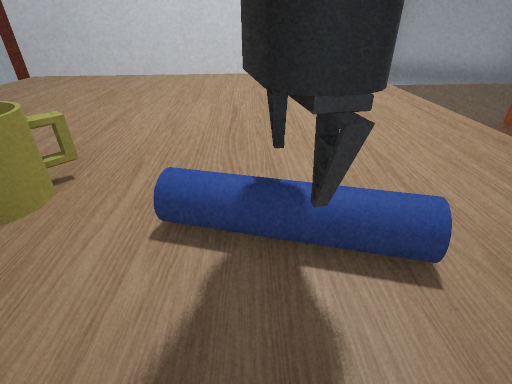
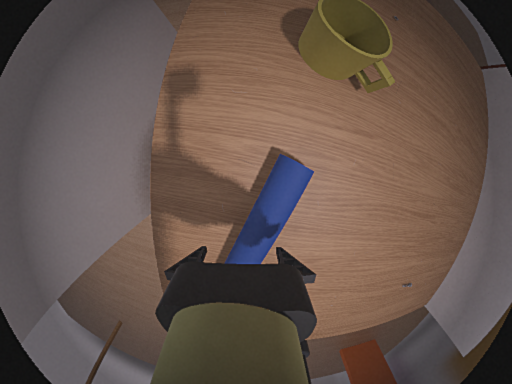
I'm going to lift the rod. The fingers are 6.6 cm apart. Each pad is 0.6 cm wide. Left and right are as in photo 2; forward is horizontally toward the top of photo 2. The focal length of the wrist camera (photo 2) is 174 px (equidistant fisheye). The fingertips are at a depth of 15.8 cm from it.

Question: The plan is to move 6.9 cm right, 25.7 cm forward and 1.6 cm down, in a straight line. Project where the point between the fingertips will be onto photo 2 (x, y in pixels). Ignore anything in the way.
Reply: (306, 7)

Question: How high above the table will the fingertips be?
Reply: 4.4 cm

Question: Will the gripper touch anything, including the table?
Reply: Yes
